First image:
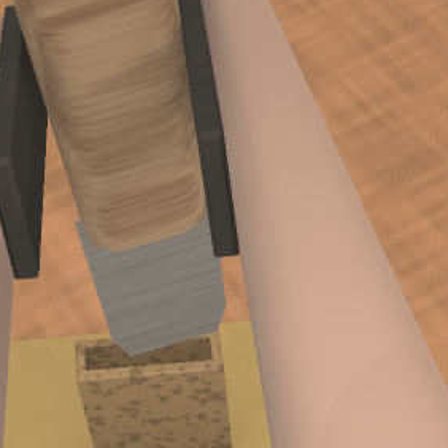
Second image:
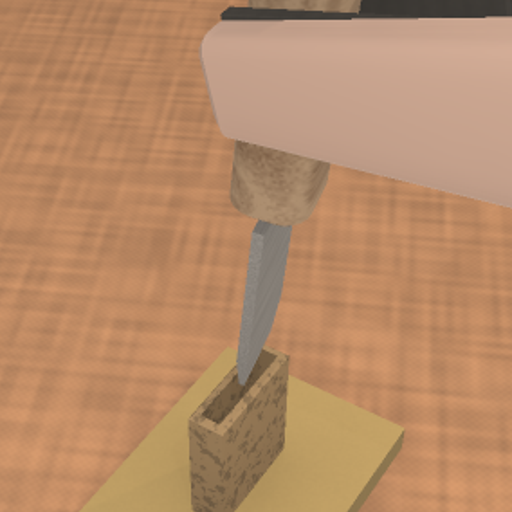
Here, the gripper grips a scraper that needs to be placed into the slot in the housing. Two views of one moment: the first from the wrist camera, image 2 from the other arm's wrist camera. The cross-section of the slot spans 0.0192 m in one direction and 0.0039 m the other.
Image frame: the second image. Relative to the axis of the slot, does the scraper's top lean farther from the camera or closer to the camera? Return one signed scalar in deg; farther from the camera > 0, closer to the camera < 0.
-4
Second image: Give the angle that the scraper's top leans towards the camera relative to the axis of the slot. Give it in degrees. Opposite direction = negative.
4
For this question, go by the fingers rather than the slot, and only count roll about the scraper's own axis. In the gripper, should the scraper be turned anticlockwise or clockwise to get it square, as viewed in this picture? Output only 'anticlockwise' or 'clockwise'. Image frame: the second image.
clockwise
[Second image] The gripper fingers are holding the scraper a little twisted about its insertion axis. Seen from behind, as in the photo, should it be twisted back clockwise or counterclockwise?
Clockwise
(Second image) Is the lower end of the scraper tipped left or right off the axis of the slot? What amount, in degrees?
Left, 4°
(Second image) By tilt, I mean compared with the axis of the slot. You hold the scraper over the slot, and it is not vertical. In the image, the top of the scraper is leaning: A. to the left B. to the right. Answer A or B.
B
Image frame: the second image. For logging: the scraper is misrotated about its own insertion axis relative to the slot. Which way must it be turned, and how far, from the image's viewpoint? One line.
clockwise 12 degrees
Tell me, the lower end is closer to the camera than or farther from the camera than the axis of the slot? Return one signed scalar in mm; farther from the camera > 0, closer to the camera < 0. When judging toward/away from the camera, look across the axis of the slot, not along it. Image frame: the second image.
3.2
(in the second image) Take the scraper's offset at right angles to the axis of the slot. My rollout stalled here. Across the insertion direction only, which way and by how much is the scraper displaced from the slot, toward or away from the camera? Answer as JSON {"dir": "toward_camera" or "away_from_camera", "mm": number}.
{"dir": "away_from_camera", "mm": 3.2}
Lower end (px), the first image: [172, 340]
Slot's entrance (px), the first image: [147, 353]
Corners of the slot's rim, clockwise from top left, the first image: [84, 347], [209, 337], [212, 359], [85, 370]
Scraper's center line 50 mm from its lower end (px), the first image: [129, 153]
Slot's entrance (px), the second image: [240, 385]
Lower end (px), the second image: [255, 356]
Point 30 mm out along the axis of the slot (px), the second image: [241, 255]
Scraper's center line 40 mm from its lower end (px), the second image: [279, 184]
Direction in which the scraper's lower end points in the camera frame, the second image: [-0.04, 0.64, 0.77]
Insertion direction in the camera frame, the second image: [0.03, 0.70, 0.71]
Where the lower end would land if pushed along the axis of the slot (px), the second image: [254, 371]
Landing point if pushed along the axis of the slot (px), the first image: [174, 354]
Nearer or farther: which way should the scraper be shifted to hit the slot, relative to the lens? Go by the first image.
Farther
